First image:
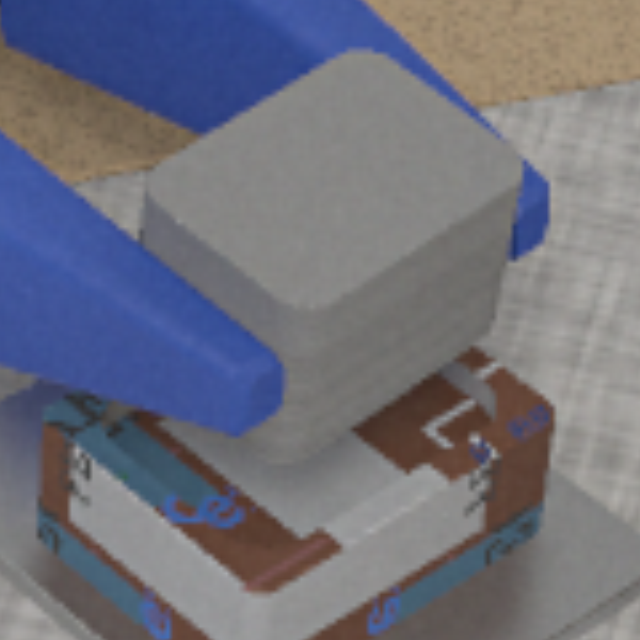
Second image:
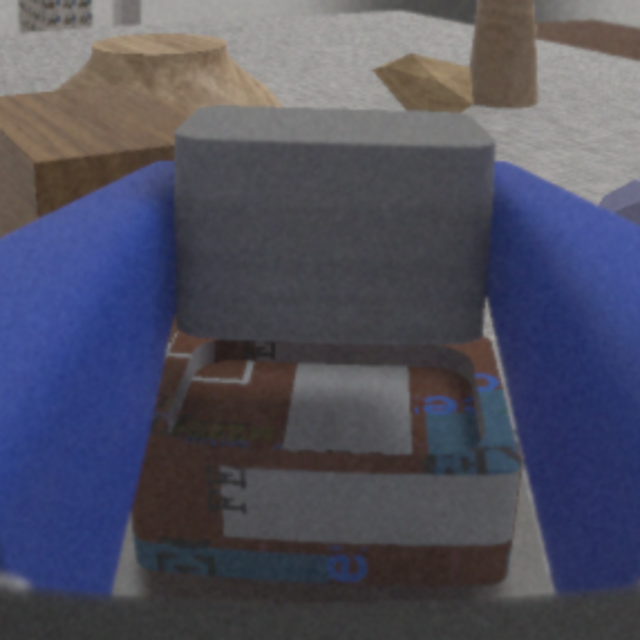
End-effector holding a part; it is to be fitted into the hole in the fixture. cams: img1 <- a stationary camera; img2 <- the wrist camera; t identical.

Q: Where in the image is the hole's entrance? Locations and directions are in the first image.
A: (300, 411)
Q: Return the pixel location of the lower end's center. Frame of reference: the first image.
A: (311, 329)
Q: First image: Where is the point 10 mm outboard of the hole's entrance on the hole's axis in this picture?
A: (306, 346)
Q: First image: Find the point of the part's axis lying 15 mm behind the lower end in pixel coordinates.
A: (326, 233)
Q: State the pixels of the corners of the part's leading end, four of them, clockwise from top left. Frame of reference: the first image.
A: (109, 337), (339, 192), (510, 320), (280, 476)
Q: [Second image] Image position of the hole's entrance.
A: (328, 391)
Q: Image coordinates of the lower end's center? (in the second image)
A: (329, 304)
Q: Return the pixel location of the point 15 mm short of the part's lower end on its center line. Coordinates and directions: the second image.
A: (333, 193)
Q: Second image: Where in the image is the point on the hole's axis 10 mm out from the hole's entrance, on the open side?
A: (329, 325)
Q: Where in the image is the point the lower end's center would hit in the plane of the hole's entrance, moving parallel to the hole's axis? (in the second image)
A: (328, 389)
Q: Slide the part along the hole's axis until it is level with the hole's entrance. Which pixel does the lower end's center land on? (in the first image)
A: (303, 414)
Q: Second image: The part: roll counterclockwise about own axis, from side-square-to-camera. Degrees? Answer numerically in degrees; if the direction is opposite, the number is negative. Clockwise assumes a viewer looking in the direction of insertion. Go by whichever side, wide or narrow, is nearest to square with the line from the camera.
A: +0.6
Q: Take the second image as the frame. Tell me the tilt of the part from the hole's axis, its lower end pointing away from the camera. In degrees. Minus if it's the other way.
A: -4.4
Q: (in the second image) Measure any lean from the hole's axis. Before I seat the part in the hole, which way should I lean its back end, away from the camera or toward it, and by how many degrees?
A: Toward the camera, by 4.4 degrees.
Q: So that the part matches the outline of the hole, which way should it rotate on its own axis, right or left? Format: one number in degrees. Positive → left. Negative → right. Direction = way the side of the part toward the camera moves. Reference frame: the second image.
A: +2.9
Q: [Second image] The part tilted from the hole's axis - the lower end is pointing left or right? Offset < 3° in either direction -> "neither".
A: neither
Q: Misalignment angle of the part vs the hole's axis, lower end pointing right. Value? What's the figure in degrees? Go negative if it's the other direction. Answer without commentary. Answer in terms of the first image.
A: -2.8
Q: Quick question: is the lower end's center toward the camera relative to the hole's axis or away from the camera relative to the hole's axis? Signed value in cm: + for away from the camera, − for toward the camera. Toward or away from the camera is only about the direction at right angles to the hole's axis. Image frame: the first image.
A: -0.03
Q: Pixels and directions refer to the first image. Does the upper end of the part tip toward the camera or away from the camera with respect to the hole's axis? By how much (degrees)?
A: 3.5° toward
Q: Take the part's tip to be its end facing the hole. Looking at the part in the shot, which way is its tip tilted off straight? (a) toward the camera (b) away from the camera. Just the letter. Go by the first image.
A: b
